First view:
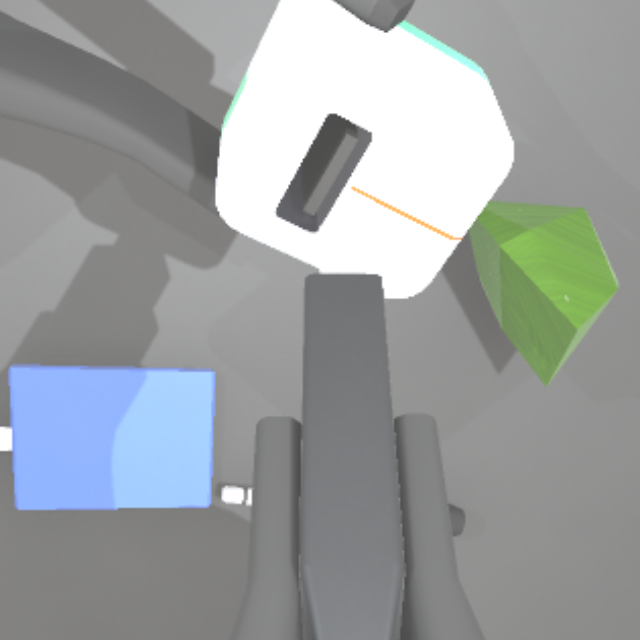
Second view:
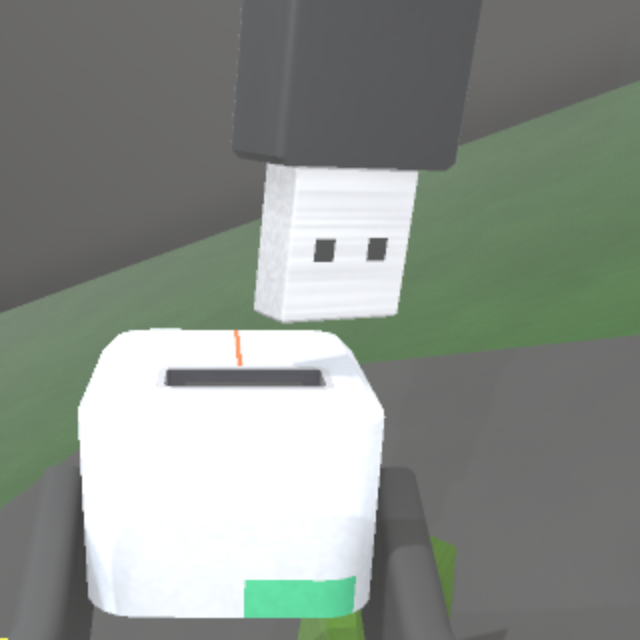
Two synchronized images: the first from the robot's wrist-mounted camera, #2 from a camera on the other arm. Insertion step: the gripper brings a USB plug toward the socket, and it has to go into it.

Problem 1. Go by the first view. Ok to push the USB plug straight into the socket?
Not yet. Swing the USB plug's tail end 2 deg right and 3 deg to the near side, pivoting on its leading end. Roll it 29 deg clockwise, as seen from its tail end. Move the USB plug 1.2 mm left and 9.2 mm to the near side. Then slide it straight in.

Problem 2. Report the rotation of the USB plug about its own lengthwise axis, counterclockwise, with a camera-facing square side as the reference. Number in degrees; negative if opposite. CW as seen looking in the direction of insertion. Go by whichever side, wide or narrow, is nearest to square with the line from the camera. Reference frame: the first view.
-1
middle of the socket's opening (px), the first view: [322, 175]
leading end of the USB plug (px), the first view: [341, 271]
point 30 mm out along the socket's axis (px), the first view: [335, 352]
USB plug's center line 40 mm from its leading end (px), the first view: [350, 576]
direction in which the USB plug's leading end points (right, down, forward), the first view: [-0.02, -0.75, 0.67]
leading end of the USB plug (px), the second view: [325, 313]
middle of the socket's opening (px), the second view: [244, 377]
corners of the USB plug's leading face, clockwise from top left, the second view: [252, 311], [365, 305], [397, 316], [281, 324]
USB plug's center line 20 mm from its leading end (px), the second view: [358, 53]
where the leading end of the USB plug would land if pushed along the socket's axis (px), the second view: [323, 358]
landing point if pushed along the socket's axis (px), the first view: [339, 252]
